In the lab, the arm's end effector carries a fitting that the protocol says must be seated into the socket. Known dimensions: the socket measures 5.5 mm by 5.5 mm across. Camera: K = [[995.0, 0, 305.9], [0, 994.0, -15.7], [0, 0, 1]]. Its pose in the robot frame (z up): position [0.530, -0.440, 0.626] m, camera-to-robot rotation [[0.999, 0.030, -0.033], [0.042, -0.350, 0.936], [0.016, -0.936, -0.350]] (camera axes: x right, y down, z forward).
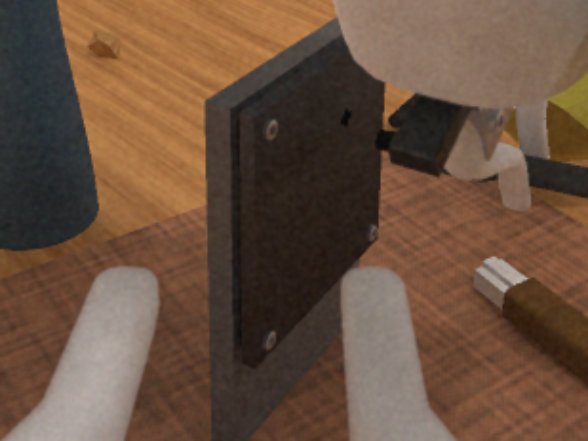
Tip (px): (379, 139)

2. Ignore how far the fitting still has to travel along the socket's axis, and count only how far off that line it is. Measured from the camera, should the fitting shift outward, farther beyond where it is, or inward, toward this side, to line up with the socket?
Inward

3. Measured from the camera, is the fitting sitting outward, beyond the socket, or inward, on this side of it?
Outward
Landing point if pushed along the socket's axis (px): (348, 129)
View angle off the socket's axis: 65 degrees

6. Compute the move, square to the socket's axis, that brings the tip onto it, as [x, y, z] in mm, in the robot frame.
[-0.7, -1.2, 4.3]
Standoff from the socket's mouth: 9.7 mm

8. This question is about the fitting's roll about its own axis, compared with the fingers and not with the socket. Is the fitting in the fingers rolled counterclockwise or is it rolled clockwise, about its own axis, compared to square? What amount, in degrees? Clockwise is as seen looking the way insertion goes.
Can't tell exactly from this view: somewhere between 31 degrees clockwise and 14 degrees counterclockwise. A closer look or another angle would help.

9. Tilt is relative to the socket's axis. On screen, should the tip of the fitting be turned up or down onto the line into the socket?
up

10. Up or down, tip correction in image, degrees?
Up 5°

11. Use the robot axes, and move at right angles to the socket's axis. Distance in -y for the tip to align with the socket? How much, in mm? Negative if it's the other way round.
+1.2

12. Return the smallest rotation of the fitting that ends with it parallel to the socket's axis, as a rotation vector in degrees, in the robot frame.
[4, 6, 3]
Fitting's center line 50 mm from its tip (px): (559, 177)

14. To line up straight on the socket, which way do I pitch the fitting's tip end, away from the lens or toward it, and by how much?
Toward the lens, 7°

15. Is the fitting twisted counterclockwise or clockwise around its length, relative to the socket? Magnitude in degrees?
Hard to tell from this view: somewhere between 8 degrees clockwise and 37 degrees counterclockwise. I'd look again from closer, or from another side.
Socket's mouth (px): (346, 117)
